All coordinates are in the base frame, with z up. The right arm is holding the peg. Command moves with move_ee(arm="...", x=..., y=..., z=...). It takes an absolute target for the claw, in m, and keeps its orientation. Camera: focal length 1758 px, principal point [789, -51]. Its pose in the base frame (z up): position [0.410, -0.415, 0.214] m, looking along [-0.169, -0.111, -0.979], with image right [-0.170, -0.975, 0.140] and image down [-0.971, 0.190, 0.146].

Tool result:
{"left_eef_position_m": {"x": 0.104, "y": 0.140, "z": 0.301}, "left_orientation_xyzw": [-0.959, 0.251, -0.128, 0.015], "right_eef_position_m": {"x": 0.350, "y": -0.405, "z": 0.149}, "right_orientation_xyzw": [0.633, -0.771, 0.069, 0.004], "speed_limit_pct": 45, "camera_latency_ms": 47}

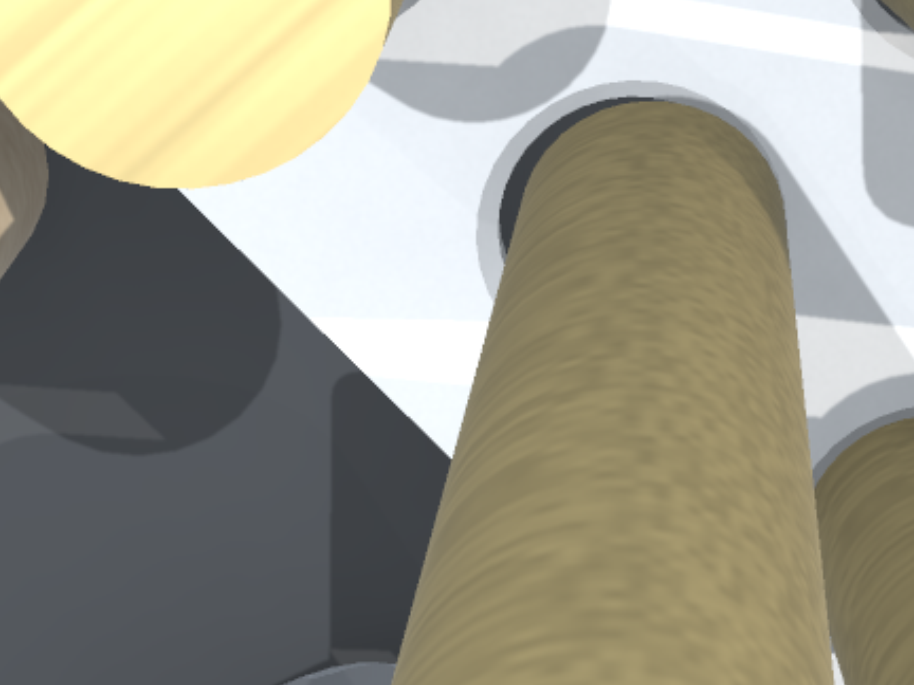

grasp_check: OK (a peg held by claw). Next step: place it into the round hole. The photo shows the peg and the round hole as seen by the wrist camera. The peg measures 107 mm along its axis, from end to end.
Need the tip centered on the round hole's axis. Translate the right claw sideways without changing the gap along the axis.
move_ee(arm="right", x=0.348, y=-0.403, z=0.149)
